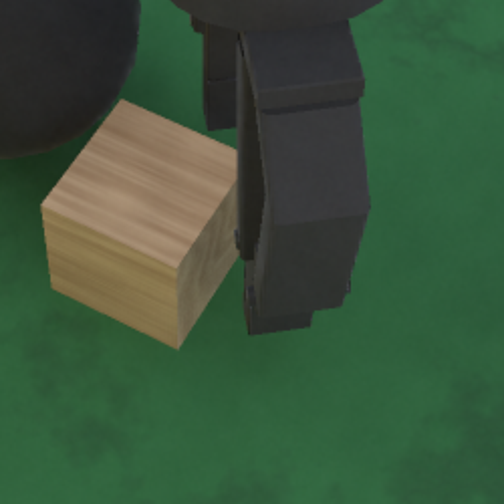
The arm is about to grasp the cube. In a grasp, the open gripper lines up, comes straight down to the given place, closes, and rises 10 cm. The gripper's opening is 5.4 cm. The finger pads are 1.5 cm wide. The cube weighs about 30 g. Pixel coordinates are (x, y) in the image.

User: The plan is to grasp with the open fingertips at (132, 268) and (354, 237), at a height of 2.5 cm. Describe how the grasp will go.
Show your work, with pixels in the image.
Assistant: Way in: a finger hits the cube at (125, 217).
Answer: A finger hits the cube on the way in.
